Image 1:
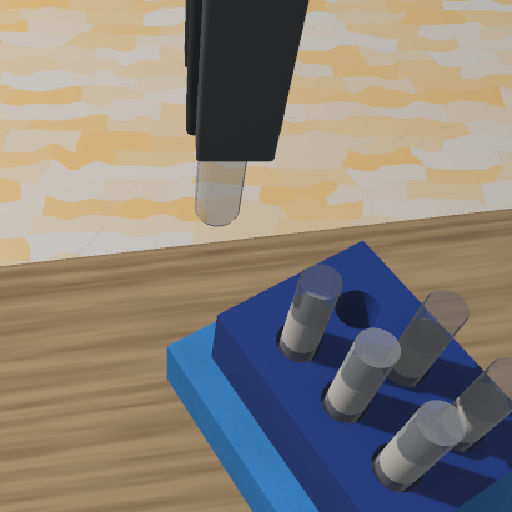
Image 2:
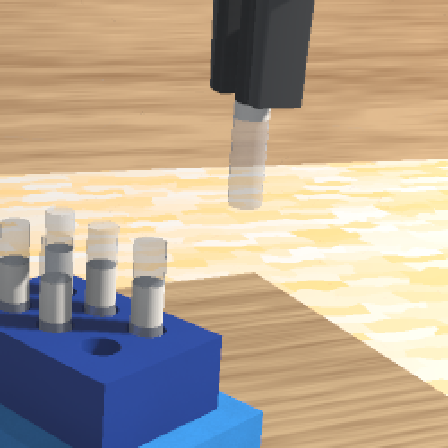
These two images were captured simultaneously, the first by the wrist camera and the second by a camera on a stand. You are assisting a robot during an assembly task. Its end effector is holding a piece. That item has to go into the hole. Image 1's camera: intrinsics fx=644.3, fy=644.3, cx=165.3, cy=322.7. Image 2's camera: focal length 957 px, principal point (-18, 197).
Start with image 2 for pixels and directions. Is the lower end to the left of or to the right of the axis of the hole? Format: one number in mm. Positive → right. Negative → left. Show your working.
Lower end at (244, 205), hole at (100, 346)
Gap along the axis ≈ 41.4 mm
Pushed straight in, it lands at (233, 337)
Its miss has a component of 132.3 px right
Scale that way ≈ 3.44 px/mm
Offset = 132.3 / 3.44 = 38.5 mm
Final answer: +38.5
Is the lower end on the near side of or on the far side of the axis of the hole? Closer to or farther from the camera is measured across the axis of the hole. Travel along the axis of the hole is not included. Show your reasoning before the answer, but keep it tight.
Image 2: lower end at (244, 205), hole at (100, 346)
Image 1: lower end at (216, 210), hole at (357, 309)
Let g be the gap along the axis, d the offset away from image 2's camera, and s the offset to the right in image 2
s ≈ 38.5 mm
In image 2 it looks 42.5 mm out along the axis: 0.9 g + 0.43 d - 0.03 s = 42.5
In image 1 it looks 6.9 mm out along the axis: 0.58 g - 0.81 d - 0.14 s = 6.9
Solving: g = 41.5 mm, d = 14.6 mm
Final answer: Far side
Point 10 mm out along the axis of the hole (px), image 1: (367, 289)
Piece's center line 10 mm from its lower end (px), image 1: (220, 177)
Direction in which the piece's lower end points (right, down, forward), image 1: [0.00, 0.51, 0.86]
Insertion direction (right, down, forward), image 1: [0.00, 0.50, 0.86]
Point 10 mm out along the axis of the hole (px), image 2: (101, 314)
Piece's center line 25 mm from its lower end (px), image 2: (251, 119)
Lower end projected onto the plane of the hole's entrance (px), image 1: (206, 310)
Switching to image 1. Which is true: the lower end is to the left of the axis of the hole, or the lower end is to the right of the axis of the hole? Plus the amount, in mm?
Left, 38.7 mm
